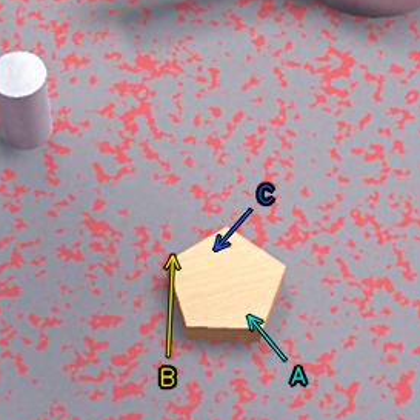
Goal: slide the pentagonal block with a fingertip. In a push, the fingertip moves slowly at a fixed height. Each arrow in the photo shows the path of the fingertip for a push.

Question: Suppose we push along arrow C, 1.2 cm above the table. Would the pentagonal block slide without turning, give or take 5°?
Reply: No
